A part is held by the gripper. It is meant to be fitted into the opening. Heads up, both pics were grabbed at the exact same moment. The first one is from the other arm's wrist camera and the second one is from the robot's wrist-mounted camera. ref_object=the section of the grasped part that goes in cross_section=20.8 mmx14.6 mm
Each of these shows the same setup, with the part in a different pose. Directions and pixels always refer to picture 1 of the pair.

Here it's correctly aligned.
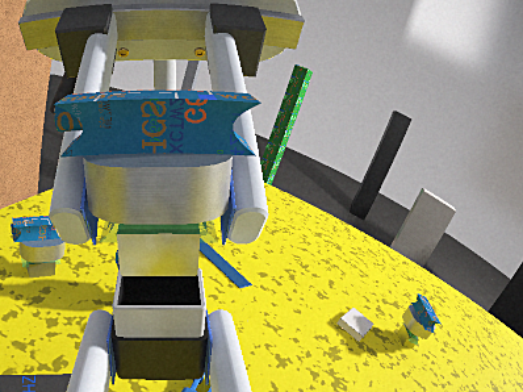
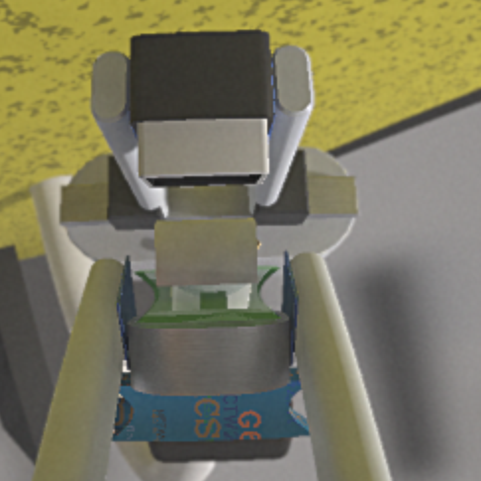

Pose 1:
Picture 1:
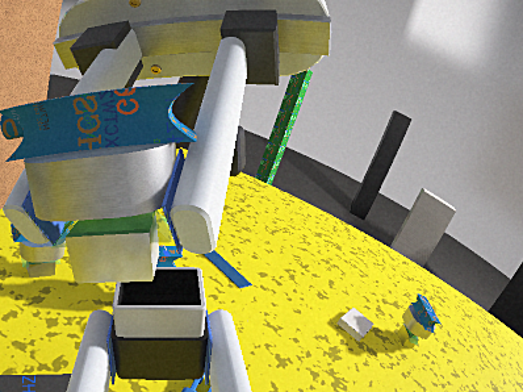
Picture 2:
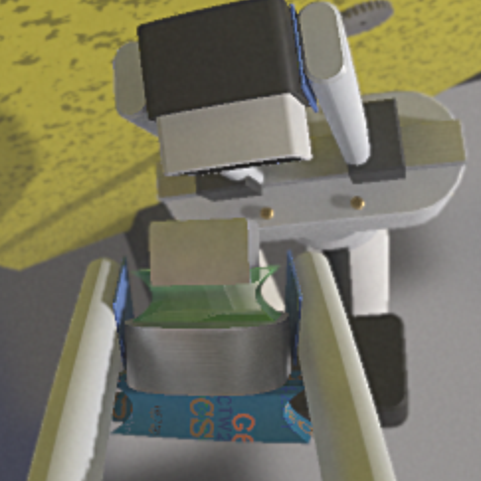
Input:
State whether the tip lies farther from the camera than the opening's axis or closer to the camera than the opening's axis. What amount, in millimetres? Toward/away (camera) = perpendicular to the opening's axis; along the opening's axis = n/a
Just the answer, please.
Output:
4.7 mm closer
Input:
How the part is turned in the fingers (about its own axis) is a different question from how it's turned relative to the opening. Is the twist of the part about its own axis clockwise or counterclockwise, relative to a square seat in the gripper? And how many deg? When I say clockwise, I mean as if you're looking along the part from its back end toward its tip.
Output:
13° counterclockwise
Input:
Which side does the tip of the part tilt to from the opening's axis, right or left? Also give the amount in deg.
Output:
4° right
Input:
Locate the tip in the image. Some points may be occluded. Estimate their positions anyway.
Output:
(118,269)

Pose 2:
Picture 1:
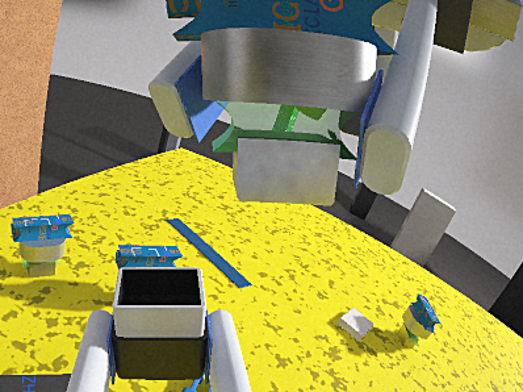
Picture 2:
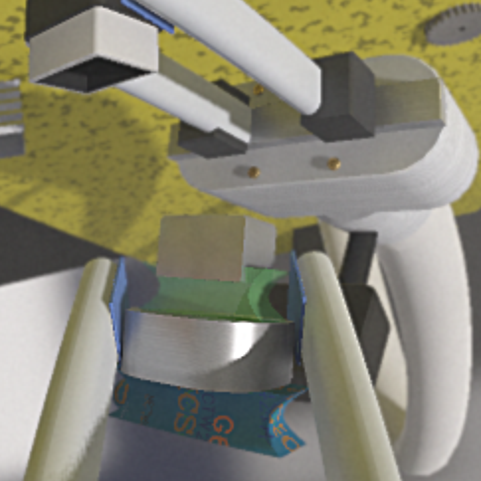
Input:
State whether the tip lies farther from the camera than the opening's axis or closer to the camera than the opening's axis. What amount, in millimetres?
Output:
8.2 mm closer
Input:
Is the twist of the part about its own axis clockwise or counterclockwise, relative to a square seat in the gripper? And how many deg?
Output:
31° counterclockwise
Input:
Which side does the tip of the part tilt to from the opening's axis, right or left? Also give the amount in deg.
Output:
4° right
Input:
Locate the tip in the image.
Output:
(280,193)

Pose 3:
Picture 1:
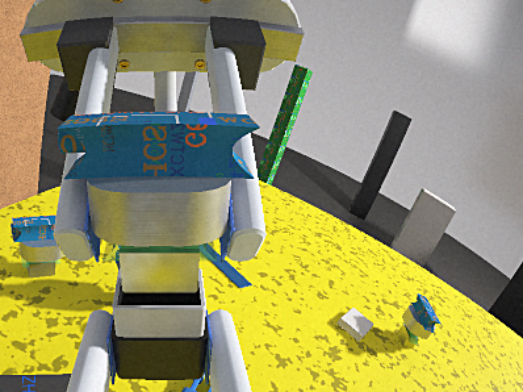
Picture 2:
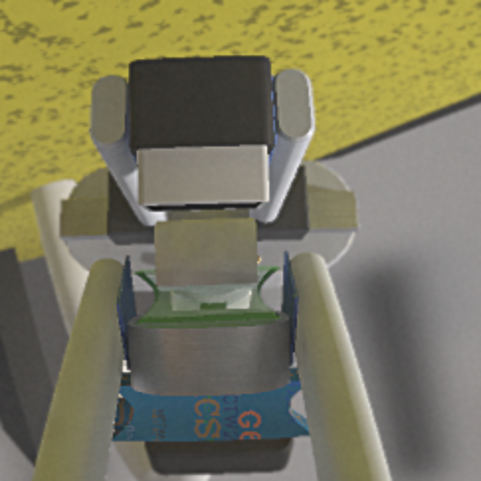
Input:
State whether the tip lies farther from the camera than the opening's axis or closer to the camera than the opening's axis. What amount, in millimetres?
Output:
0.0 mm
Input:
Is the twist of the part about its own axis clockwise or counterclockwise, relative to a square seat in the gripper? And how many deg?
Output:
0°
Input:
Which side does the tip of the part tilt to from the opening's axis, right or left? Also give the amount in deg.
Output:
0°
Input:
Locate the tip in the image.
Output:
(160,277)

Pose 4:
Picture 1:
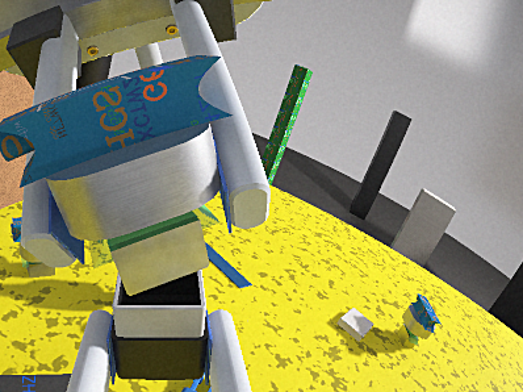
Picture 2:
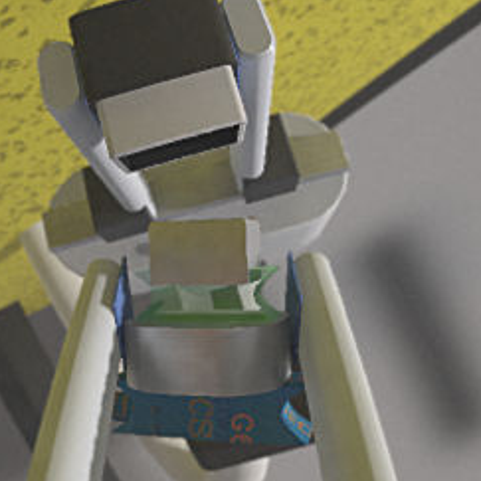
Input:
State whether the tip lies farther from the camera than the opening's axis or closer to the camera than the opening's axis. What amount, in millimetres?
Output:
10.5 mm closer
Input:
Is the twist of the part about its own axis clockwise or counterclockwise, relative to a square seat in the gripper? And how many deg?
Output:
15° counterclockwise
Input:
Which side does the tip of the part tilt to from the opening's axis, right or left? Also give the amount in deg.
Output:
14° right
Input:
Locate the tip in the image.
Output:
(161,266)

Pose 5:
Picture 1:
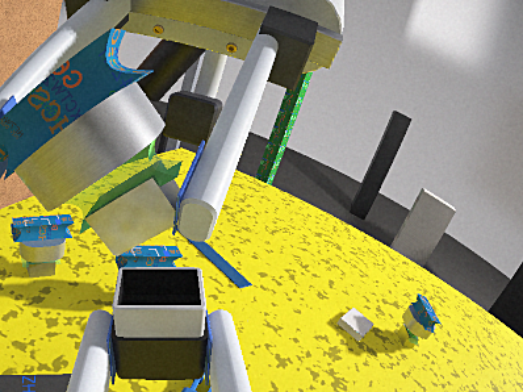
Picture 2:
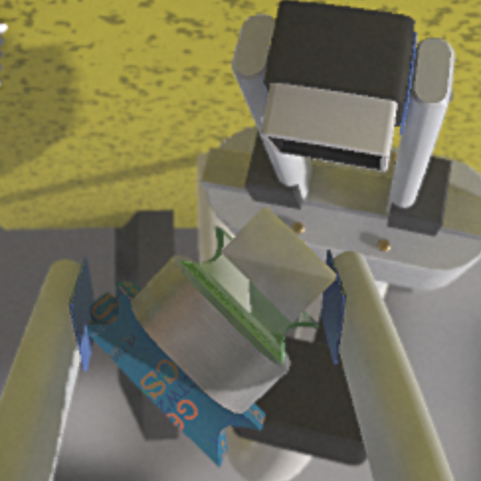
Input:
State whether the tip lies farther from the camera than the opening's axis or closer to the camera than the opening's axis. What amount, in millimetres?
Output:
0.1 mm farther
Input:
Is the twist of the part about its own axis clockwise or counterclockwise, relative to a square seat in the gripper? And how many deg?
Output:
13° counterclockwise
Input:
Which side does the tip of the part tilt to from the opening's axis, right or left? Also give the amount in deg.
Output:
32° right
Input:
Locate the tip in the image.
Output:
(152,227)
